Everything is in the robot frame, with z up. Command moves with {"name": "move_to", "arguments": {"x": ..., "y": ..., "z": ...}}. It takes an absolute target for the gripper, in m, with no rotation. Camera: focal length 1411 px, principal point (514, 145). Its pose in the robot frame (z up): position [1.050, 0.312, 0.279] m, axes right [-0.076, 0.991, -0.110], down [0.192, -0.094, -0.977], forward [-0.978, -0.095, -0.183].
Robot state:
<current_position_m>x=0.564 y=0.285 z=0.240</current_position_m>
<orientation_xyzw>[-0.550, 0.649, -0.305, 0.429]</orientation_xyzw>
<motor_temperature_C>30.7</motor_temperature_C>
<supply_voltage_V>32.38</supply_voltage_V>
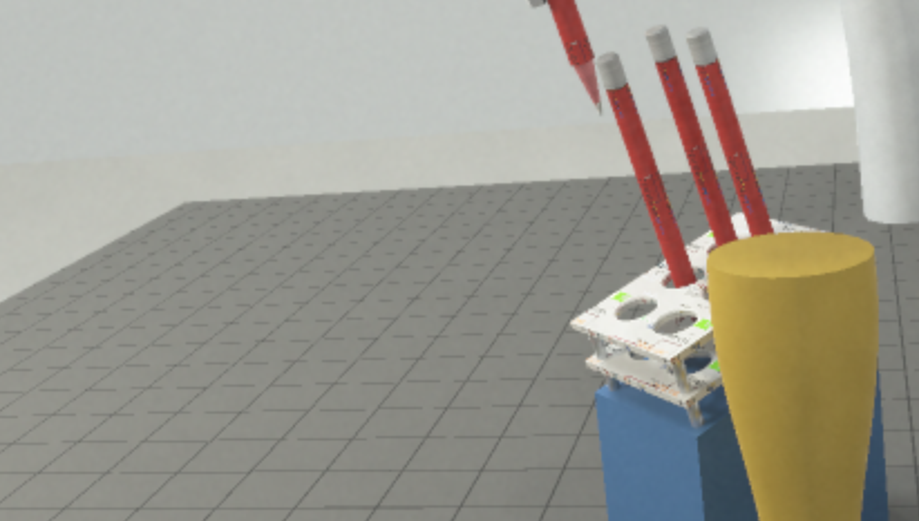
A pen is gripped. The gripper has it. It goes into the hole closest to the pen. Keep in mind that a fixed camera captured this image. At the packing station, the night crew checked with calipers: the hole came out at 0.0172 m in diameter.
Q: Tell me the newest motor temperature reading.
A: 30.7 C
